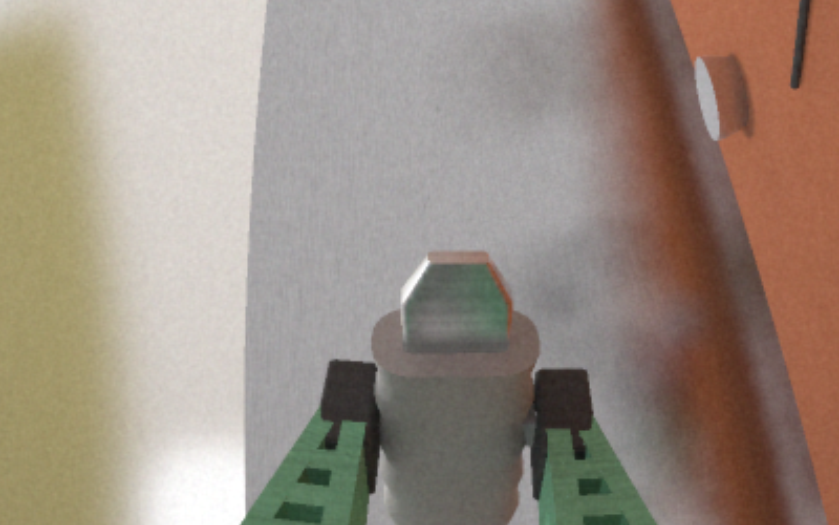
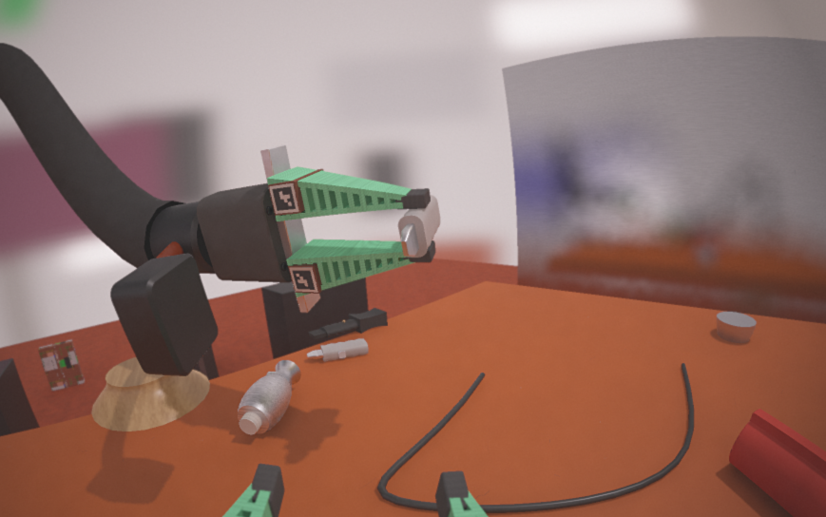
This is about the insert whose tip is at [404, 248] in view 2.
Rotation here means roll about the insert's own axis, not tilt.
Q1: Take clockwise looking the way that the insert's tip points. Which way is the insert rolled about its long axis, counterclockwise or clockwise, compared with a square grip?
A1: Clockwise
